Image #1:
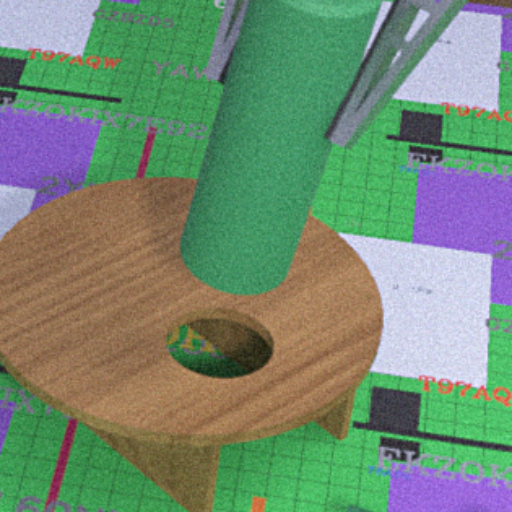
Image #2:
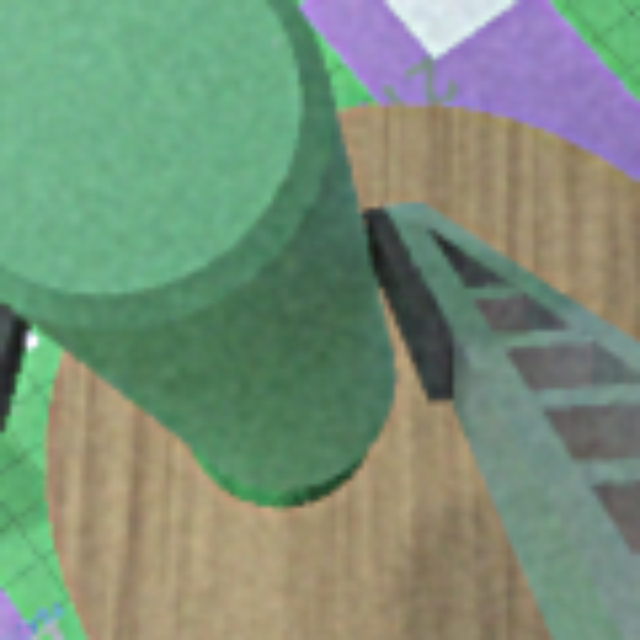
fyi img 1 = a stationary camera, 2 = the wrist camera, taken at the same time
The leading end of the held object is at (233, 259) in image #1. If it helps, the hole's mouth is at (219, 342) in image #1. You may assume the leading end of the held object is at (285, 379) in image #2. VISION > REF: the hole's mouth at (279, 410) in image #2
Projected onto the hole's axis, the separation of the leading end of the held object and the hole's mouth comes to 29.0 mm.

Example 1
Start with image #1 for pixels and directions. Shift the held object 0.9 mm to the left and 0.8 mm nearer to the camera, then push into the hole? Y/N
No. Tilt the held object's back end 7° to the left and 5° further from the camera, pivoting on its tip. Then make that move, and slide it straight in.

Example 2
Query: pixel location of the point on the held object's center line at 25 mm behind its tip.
(254, 192)

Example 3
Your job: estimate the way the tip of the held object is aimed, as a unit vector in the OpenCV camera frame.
[-0.13, 0.65, 0.75]

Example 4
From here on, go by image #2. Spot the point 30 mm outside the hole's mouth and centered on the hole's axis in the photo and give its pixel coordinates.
(286, 369)

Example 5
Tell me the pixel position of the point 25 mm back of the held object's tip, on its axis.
(258, 338)

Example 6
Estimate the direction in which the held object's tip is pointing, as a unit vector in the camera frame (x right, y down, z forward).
[0.16, 0.25, 0.96]

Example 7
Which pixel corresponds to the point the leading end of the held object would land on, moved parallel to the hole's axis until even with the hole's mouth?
(278, 417)

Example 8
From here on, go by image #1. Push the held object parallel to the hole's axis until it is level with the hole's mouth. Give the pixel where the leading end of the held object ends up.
(222, 340)
